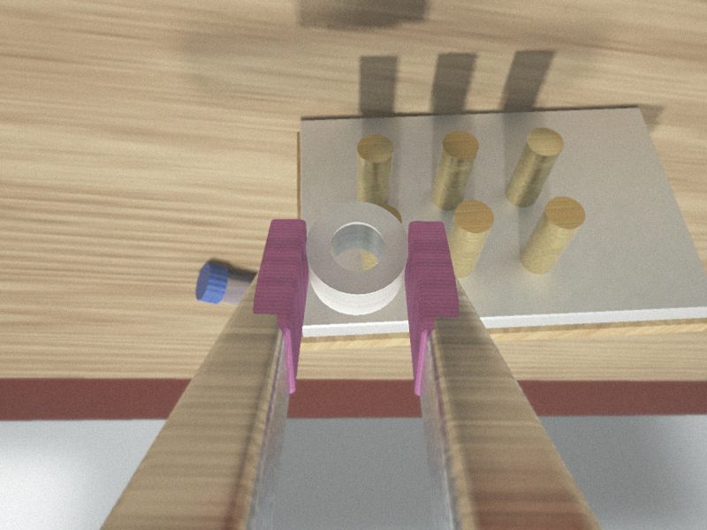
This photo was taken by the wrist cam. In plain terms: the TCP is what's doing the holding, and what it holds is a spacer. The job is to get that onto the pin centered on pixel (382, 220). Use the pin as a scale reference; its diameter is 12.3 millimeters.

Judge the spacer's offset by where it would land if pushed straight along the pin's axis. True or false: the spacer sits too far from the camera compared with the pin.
False
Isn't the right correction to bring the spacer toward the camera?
No
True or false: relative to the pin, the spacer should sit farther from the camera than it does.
True
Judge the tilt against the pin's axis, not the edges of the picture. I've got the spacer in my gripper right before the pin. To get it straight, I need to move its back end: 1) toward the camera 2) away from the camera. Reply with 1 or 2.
2
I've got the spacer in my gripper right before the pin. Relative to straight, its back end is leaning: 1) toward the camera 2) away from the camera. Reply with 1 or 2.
1
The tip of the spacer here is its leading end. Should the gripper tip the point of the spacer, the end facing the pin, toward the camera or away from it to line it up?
Toward the camera
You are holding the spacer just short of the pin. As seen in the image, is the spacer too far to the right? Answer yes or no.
No
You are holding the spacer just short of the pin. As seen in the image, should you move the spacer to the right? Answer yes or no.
Yes
